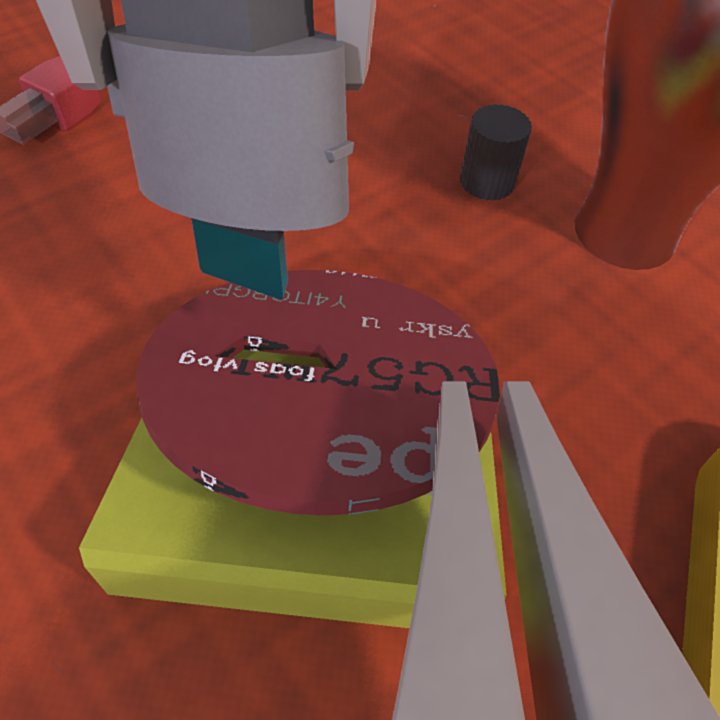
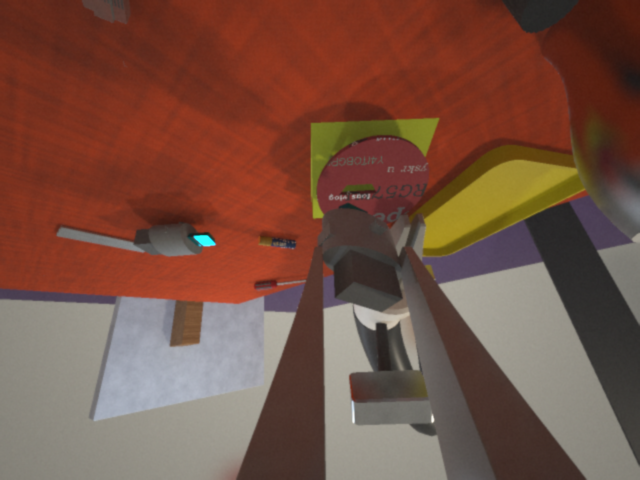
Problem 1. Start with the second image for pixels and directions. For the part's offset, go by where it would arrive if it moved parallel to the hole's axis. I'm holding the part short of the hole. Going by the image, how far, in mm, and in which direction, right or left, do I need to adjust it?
6 mm, right
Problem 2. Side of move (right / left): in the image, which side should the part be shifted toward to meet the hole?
Right
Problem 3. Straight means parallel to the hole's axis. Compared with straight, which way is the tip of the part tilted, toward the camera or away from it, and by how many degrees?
Away from the camera, 5°
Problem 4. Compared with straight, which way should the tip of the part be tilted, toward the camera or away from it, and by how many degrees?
Toward the camera, 5°
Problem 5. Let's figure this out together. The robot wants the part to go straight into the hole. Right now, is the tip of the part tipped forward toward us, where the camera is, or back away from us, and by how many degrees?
Back away from us, 5 degrees.
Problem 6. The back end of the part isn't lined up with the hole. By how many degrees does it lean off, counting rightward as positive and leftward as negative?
-4°
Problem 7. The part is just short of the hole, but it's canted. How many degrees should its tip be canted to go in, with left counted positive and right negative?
+4°
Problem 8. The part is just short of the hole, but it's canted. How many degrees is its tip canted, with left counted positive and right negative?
-4°
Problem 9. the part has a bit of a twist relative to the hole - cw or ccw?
cw
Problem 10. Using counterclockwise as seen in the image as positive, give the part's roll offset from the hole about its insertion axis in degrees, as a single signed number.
-30
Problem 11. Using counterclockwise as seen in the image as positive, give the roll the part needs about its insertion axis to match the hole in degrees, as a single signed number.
30
